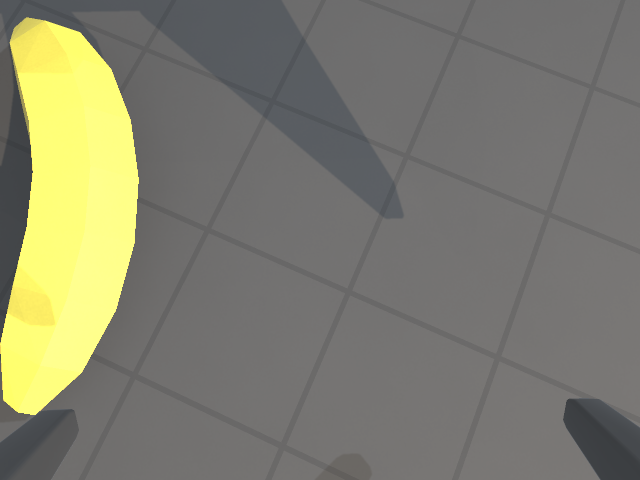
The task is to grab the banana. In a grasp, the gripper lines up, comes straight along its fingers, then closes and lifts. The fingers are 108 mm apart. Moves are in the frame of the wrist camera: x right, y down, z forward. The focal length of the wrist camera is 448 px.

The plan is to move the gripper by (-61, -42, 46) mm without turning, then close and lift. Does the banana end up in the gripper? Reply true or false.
true
